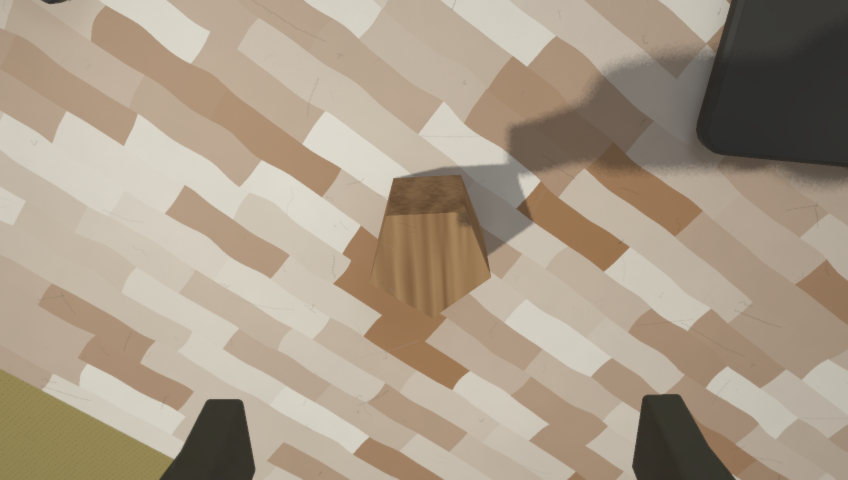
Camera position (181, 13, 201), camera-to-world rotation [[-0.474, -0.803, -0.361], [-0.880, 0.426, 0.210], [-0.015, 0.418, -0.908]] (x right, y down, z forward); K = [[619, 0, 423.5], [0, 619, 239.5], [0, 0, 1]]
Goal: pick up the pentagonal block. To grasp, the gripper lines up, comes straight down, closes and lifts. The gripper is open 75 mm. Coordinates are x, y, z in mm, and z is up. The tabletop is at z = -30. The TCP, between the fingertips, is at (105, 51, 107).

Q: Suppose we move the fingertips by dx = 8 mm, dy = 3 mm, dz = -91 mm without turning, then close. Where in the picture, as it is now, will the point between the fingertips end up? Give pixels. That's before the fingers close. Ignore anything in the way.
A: (418, 224)

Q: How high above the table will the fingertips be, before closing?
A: 46 mm

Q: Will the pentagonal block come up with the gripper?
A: No.
